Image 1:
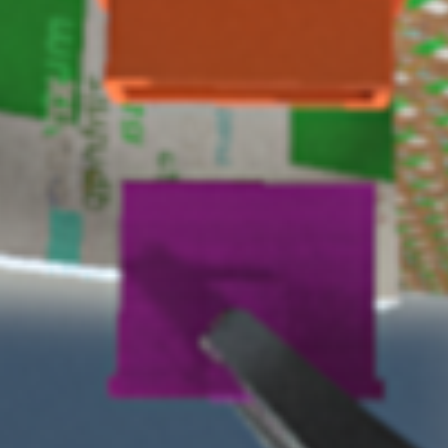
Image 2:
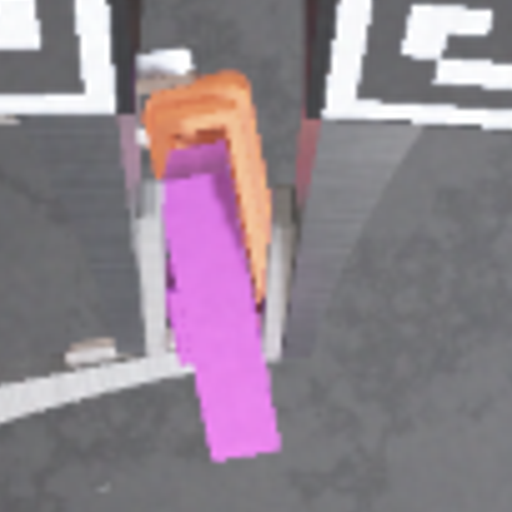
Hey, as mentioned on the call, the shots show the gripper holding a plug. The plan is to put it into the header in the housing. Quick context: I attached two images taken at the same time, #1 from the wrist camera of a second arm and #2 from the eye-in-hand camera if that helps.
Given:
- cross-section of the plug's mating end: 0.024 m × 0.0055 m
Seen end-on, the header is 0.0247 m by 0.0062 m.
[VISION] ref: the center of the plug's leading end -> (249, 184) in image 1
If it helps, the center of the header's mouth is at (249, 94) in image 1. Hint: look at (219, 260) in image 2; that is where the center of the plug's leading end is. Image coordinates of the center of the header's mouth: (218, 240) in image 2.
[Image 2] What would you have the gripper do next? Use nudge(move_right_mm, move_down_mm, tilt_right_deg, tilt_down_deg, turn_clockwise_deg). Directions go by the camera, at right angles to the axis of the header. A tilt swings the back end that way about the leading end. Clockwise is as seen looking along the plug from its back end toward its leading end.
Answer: nudge(-0.1, 0.1, 0, 0, 0)

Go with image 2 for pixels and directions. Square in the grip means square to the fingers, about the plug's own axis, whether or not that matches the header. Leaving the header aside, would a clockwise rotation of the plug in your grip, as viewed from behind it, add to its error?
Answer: No
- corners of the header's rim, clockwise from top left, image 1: (119, 85), (379, 89), (372, 103), (125, 99)
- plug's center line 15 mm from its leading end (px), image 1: (247, 341)
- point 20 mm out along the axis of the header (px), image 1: (246, 301)
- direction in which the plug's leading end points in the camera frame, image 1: [0.01, -0.99, 0.15]
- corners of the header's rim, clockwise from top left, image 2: (167, 135), (226, 124), (266, 342), (211, 351)
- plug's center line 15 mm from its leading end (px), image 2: (219, 302)
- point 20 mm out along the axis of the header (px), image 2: (218, 292)
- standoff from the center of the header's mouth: 8.8 mm
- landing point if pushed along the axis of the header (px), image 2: (219, 239)
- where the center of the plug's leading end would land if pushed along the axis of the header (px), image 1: (250, 94)
